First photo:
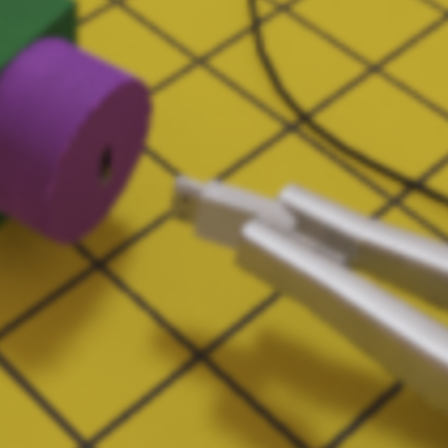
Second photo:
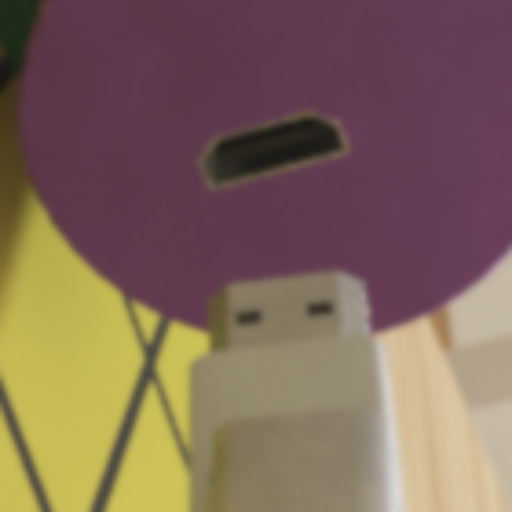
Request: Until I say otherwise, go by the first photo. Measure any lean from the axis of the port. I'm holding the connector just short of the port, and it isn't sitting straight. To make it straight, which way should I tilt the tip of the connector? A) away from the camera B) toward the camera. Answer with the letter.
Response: A

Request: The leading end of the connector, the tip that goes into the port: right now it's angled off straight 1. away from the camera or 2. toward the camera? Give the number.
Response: 2

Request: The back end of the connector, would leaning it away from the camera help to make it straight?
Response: No

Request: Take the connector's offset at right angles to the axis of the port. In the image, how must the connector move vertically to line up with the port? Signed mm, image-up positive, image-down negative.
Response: -1 mm

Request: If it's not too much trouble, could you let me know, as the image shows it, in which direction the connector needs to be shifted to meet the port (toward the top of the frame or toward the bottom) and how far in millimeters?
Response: Toward the bottom of the frame, 1 mm

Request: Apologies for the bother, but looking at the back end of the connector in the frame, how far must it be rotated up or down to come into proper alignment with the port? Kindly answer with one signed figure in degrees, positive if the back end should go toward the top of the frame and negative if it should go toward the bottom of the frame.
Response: -10°

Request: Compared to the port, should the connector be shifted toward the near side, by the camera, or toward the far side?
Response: Toward the far side, 2 mm.

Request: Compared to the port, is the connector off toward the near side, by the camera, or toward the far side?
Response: Toward the near side, 2 mm.

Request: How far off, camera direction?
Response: 2 mm too close to the camera.
